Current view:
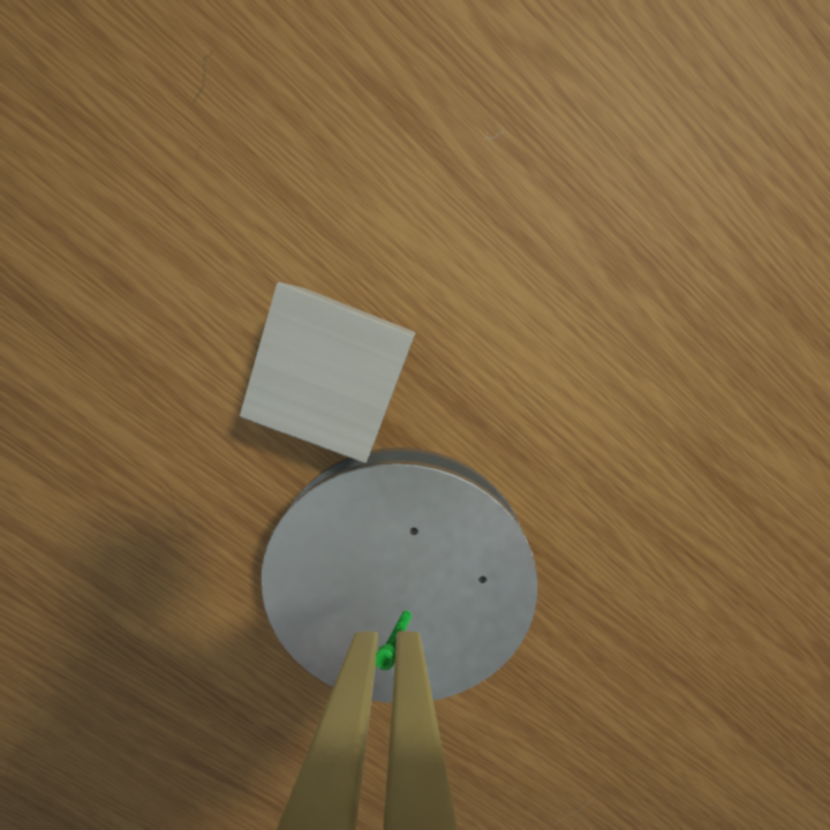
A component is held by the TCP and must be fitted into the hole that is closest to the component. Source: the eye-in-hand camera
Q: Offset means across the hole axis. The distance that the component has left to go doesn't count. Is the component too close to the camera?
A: No.
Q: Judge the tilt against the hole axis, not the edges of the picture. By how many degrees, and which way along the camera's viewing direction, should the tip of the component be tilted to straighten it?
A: 18° toward the camera
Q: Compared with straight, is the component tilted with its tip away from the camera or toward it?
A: It's tilted with its tip away from the camera.
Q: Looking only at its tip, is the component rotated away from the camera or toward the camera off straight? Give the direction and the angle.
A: Away from the camera, 18°
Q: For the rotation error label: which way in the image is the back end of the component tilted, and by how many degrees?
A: Left, 10°
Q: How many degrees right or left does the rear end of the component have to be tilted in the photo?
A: 10° right.
